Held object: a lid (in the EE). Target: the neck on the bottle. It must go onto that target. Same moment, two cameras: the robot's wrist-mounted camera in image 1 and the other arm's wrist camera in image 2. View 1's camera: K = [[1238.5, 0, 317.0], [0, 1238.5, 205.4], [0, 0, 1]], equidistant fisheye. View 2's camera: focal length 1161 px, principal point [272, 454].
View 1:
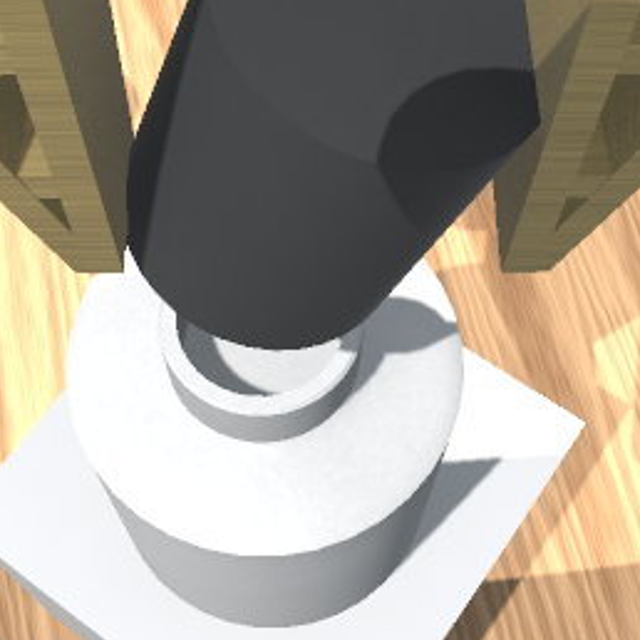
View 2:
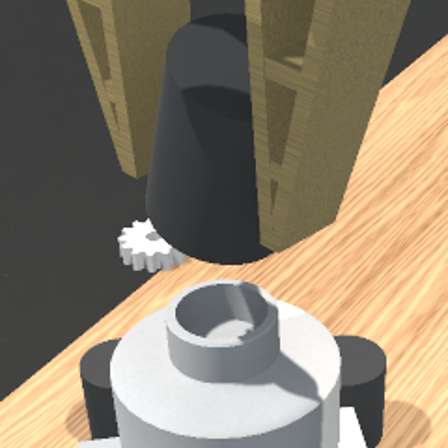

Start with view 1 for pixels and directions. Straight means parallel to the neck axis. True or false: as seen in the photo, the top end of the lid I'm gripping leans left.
False
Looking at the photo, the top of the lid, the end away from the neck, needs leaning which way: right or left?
left
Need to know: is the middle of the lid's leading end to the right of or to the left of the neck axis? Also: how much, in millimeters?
Right, 0.9 mm
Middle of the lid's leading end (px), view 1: [262, 214]
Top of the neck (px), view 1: [260, 316]
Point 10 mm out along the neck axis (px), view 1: [257, 275]
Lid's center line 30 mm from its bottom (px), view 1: [380, 21]
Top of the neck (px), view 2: [221, 310]
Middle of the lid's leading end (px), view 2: [218, 211]
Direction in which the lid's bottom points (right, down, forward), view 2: [-0.19, 0.55, 0.81]
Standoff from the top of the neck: 22.4 mm
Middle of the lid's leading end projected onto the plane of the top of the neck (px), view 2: [225, 312]
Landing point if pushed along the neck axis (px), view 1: [268, 315]
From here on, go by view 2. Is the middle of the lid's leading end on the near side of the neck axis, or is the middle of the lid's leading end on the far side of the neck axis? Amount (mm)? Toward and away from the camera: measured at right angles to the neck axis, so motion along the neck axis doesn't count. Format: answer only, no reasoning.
Near side, 0.6 mm
